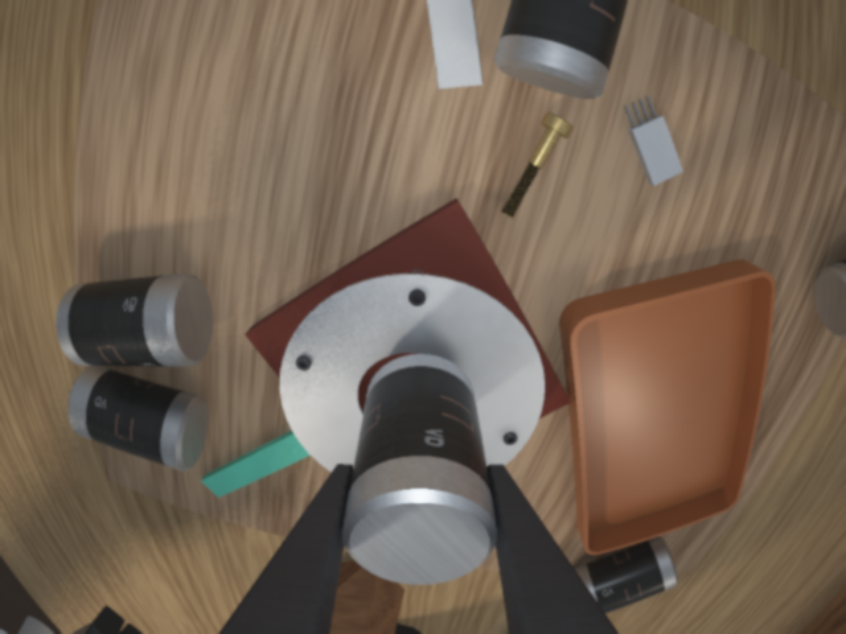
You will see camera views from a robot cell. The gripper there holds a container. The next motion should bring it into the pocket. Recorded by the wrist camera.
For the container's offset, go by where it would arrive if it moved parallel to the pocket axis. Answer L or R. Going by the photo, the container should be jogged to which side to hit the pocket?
L
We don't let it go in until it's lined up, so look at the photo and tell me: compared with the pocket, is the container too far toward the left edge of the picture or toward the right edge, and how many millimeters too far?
Toward the right edge, 4 mm
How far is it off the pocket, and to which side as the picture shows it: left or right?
4 mm to the right
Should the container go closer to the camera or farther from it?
Farther
